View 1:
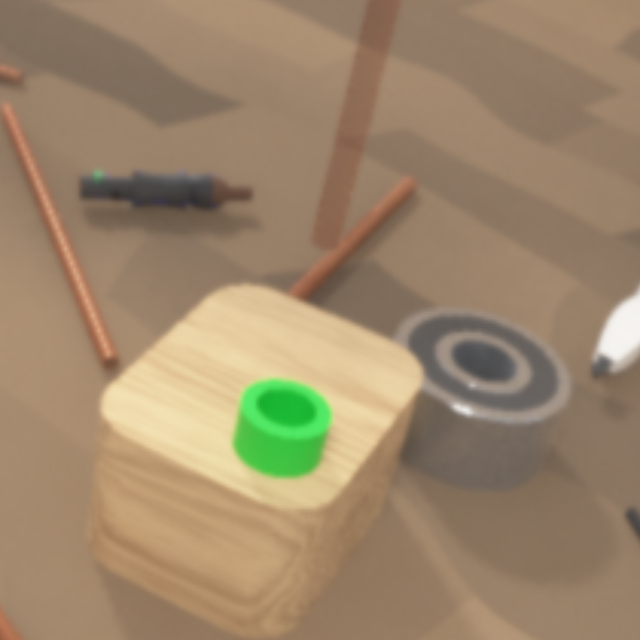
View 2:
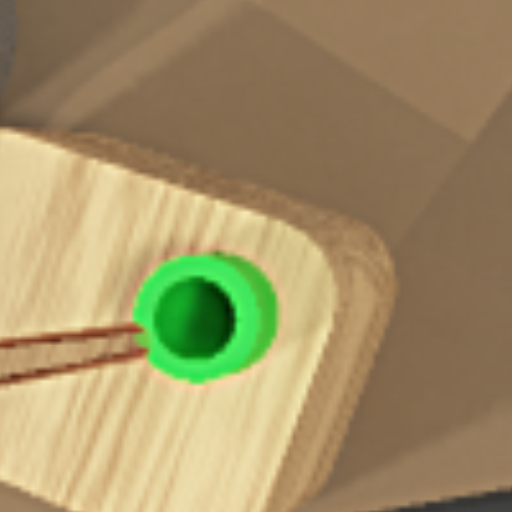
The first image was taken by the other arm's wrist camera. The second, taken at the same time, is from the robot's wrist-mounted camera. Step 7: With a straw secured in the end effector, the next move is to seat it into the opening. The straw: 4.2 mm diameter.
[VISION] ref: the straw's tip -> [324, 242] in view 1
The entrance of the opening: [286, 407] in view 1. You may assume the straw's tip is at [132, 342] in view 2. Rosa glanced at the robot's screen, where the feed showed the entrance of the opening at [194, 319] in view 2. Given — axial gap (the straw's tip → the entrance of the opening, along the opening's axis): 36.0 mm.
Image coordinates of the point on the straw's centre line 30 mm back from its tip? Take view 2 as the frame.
[38, 357]
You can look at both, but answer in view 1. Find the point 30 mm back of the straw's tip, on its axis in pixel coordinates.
[368, 68]
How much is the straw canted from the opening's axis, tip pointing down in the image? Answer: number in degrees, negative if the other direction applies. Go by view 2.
1
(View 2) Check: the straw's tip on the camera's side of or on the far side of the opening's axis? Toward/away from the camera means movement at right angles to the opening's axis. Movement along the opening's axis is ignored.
Camera's side
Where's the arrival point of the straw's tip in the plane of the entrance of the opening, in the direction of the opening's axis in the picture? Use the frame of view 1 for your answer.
[283, 424]
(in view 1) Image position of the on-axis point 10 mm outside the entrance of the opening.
[297, 360]
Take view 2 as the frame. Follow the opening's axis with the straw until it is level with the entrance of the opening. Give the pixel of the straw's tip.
[233, 319]
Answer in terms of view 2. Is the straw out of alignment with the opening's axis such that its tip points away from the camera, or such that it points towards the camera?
Away
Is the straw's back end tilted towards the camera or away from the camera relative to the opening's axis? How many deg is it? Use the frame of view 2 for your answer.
Towards, 3°
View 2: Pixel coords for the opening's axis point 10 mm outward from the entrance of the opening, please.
[168, 325]
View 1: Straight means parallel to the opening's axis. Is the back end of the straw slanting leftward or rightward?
It slants rightward.
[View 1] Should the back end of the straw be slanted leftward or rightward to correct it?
It should be slanted leftward.
